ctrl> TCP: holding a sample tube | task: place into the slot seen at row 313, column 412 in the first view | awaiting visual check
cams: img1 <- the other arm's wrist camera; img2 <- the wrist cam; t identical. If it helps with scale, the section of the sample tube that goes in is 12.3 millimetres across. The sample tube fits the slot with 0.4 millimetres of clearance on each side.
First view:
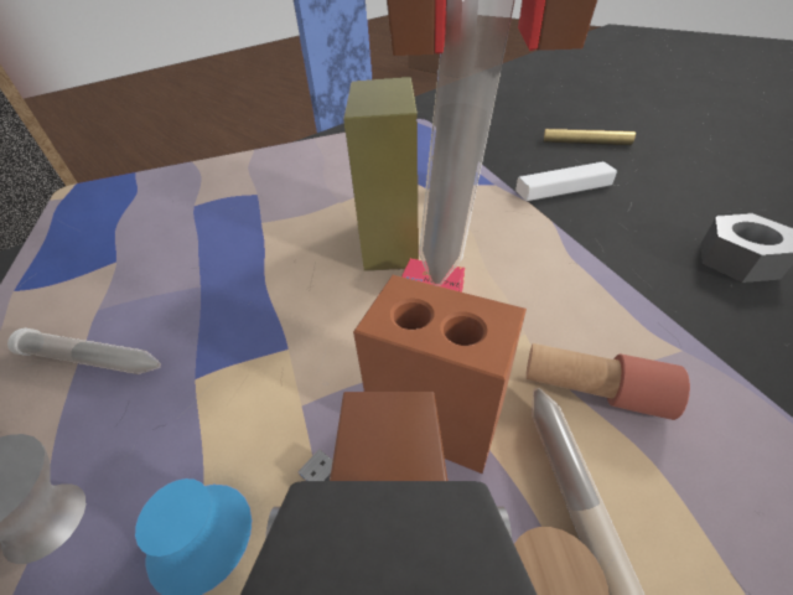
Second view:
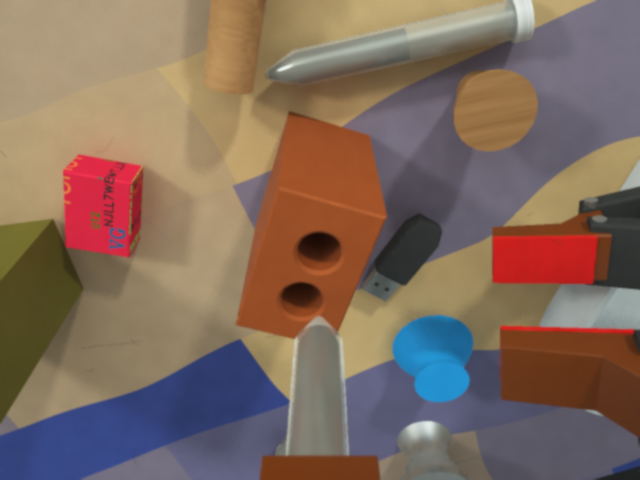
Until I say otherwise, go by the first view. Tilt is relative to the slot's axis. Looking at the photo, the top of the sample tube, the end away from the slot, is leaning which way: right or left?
right

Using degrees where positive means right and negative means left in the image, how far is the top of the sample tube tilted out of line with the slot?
5.4°
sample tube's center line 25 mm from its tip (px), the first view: [447, 209]

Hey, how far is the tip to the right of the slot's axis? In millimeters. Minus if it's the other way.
+7.7

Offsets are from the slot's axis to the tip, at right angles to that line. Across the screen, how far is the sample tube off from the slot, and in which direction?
7.7 mm to the right
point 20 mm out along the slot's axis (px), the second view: [299, 346]
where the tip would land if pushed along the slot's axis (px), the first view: [435, 326]

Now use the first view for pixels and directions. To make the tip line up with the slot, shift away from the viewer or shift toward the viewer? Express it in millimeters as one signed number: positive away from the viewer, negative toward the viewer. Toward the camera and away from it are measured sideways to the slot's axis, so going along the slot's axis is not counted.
+5.9

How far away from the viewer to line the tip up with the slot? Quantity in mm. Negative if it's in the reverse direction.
+5.9
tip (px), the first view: [436, 283]
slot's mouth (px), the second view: [301, 302]
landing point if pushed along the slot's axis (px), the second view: [319, 280]
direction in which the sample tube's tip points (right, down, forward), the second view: [0.01, -0.43, 0.90]
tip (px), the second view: [318, 320]
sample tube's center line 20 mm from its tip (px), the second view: [318, 368]
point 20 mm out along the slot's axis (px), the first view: [410, 268]
